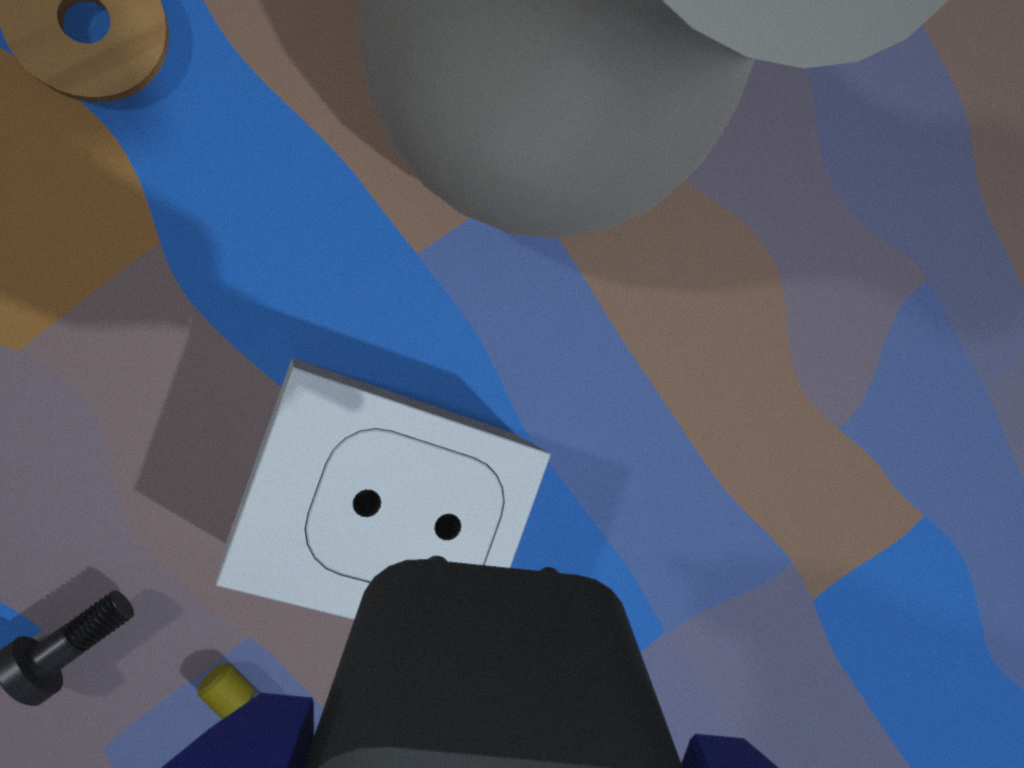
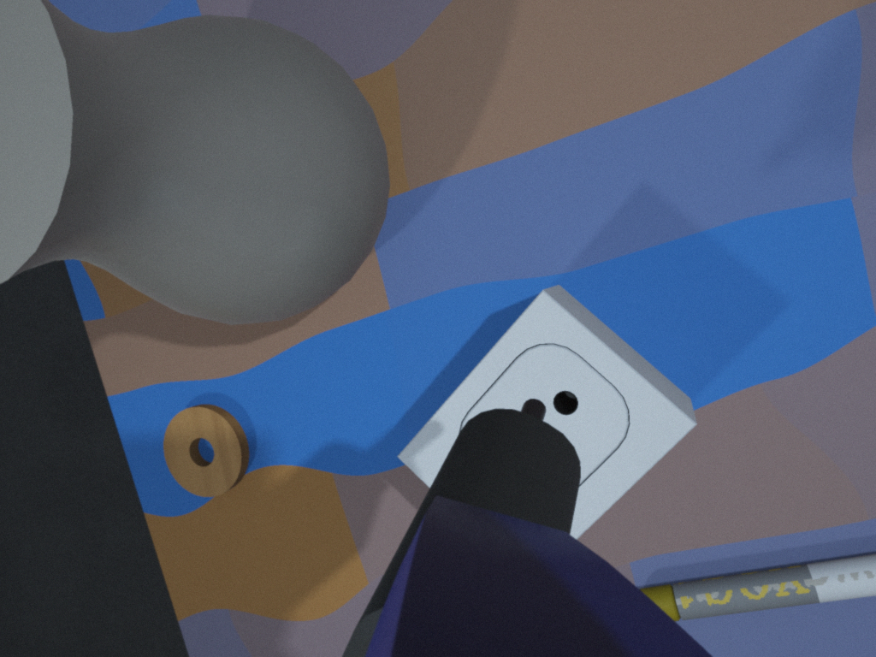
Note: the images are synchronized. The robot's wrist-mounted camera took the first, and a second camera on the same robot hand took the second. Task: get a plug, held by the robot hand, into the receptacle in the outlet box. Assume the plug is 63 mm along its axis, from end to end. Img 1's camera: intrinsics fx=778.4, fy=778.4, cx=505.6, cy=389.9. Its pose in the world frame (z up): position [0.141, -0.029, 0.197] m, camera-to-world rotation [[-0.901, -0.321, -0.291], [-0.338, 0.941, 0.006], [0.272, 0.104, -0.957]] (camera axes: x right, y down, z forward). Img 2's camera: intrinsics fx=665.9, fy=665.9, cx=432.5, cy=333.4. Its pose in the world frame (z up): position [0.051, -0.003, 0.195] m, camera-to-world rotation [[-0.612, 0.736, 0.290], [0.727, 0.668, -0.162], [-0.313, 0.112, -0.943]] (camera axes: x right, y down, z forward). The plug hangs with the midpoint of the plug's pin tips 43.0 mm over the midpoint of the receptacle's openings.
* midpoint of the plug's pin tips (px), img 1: [492, 572]
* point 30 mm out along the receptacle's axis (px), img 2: [517, 464]
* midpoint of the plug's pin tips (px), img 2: [514, 446]
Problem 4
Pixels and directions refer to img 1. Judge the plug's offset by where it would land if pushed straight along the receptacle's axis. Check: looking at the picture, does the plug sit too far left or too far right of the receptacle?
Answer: Too far right
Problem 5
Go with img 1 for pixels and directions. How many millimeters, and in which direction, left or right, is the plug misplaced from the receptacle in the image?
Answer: 7.9 mm, right
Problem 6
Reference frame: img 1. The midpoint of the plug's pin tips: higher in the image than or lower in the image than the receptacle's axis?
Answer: higher
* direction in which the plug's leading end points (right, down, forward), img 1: [-0.02, -0.20, 0.98]
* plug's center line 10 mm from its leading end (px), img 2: [503, 475]
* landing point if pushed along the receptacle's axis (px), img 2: [548, 400]
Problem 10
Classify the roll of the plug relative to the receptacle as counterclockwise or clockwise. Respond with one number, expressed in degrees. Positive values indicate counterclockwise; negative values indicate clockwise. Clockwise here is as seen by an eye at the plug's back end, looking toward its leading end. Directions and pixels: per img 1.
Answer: +14
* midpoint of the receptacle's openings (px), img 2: [540, 429]
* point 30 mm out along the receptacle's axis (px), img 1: [432, 557]
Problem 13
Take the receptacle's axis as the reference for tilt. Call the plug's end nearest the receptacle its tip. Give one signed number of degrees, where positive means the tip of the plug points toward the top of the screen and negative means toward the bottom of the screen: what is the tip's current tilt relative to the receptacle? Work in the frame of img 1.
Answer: 5
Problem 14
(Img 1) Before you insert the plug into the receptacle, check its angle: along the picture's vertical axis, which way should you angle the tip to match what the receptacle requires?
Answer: Down
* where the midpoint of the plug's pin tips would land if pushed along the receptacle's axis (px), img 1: [443, 508]
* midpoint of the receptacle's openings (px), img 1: [408, 515]
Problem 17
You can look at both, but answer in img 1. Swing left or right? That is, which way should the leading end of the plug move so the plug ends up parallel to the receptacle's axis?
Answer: left
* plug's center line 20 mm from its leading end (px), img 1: [493, 630]
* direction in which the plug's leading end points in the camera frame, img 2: [0.30, -0.37, 0.88]
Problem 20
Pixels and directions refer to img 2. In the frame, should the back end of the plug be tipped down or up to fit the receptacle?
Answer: up
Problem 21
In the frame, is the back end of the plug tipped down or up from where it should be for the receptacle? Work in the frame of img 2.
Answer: down
